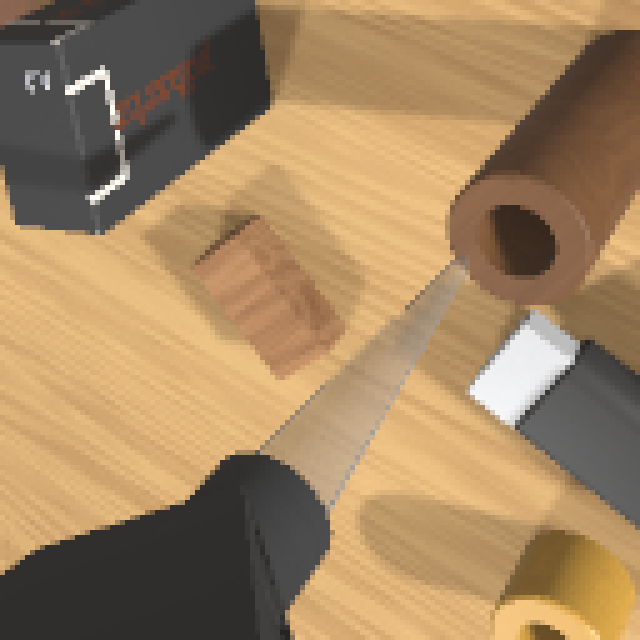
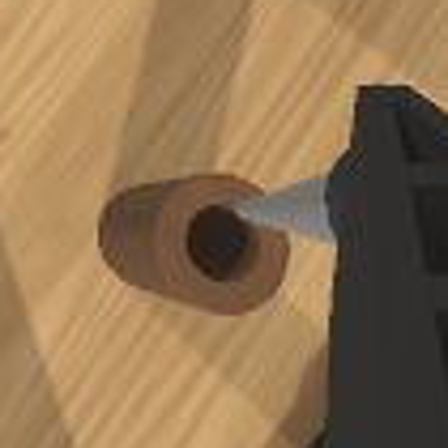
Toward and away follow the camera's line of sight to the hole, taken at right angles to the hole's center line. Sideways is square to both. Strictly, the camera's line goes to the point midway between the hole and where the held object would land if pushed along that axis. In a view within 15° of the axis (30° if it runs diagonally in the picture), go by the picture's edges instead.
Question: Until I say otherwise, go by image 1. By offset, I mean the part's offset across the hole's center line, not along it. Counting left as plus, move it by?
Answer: -3 mm

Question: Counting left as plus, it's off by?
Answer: 3 mm

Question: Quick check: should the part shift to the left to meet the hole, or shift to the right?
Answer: It should shift to the right.

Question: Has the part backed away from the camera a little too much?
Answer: Yes

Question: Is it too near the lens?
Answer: No

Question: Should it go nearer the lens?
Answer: Yes
